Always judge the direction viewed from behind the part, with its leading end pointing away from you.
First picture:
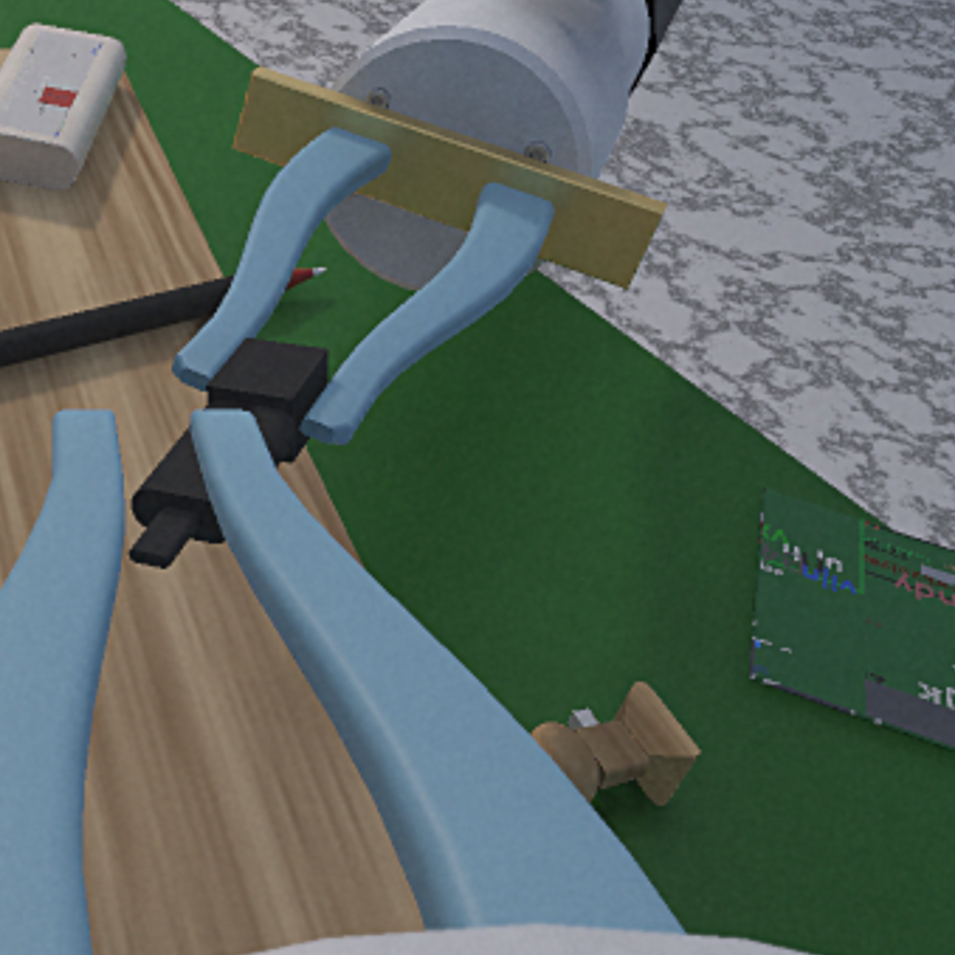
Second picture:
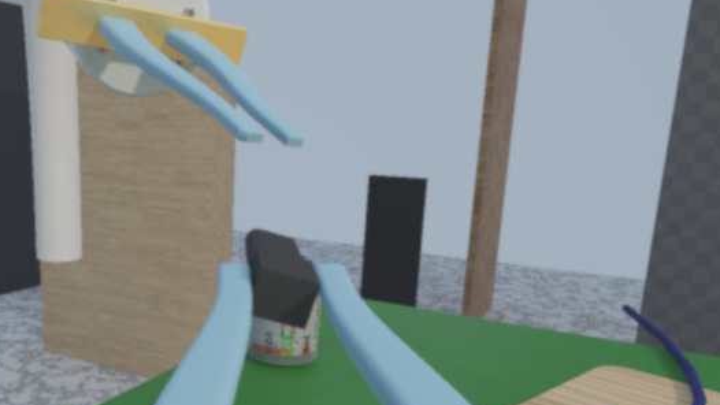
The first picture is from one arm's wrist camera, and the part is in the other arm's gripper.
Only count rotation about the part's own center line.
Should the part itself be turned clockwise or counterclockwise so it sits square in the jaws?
counterclockwise
